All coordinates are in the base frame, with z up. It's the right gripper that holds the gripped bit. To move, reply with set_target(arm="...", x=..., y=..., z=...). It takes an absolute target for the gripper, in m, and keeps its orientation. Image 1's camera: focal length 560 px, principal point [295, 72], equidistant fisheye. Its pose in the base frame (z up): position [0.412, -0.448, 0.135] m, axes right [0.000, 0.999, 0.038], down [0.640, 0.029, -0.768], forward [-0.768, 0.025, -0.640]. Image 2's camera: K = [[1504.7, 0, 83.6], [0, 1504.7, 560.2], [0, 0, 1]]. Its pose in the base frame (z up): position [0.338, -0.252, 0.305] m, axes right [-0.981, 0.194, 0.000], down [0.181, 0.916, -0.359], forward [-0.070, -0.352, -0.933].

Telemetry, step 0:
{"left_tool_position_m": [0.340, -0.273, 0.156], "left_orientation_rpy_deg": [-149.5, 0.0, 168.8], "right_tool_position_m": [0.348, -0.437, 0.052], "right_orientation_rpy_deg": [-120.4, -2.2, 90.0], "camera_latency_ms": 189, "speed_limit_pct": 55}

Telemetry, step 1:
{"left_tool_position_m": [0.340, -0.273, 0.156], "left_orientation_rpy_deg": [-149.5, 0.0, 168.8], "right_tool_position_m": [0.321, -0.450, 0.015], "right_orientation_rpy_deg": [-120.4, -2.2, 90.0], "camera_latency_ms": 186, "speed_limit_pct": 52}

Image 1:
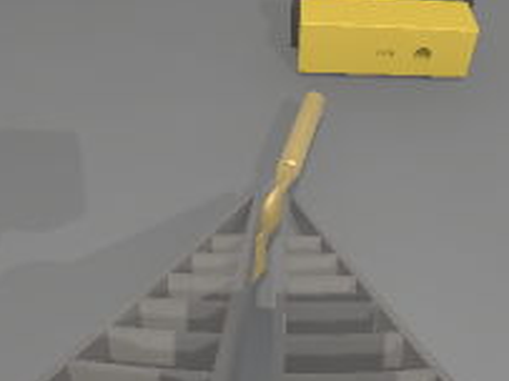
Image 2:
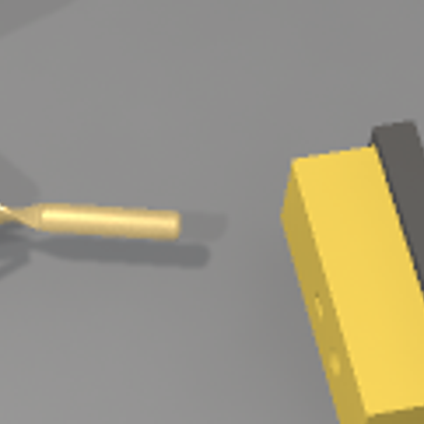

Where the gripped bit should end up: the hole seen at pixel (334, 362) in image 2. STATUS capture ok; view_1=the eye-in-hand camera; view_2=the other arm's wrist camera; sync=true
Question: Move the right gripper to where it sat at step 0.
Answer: set_target(arm="right", x=0.348, y=-0.437, z=0.052)
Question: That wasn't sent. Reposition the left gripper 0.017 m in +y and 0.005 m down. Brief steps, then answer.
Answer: Now at [0.340, -0.273, 0.156]
Move by [0.000, 0.017, -0.005]
x: 0.340 + 0.000 = 0.340
y: -0.273 + 0.017 = -0.256
z: 0.156 - 0.005 = 0.151
So: set_target(arm="left", x=0.340, y=-0.256, z=0.151)
